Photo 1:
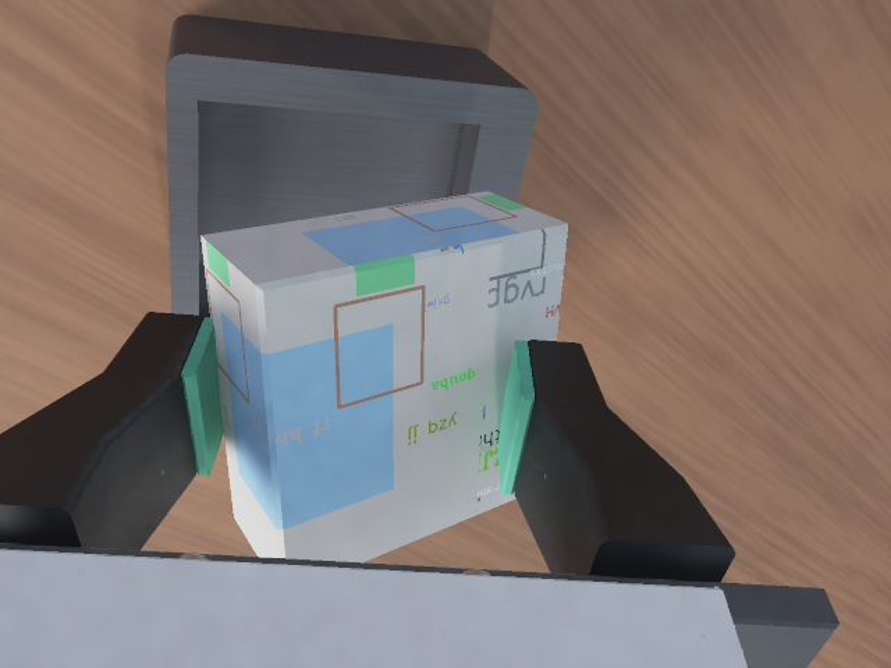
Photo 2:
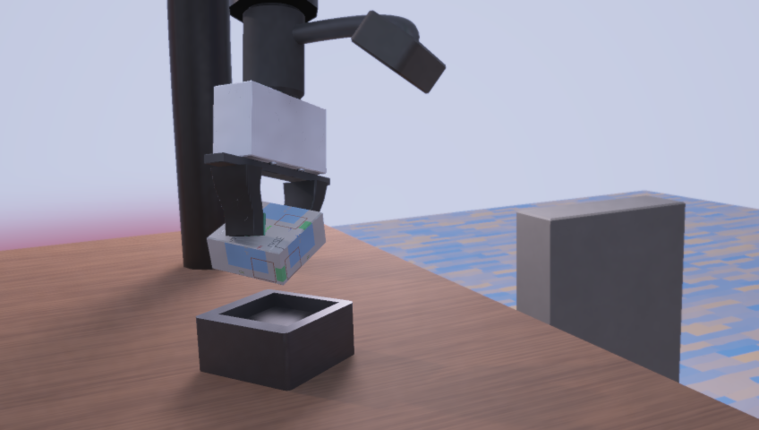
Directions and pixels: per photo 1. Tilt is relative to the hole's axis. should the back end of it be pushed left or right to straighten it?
left
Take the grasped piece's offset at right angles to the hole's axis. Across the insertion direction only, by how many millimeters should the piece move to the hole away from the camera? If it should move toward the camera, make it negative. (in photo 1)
-5.3 mm
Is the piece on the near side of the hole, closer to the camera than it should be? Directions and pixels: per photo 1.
No
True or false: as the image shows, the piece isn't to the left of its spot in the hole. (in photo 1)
False
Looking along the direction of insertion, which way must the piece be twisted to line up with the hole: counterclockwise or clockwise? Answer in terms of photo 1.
clockwise
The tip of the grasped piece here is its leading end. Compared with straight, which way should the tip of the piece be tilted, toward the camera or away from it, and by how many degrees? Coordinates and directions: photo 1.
Toward the camera, 2.2°
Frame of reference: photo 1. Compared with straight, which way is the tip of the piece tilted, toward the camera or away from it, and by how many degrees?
Away from the camera, 2.2°
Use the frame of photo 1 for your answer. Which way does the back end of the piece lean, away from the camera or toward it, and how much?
Toward the camera, 2.2 degrees.
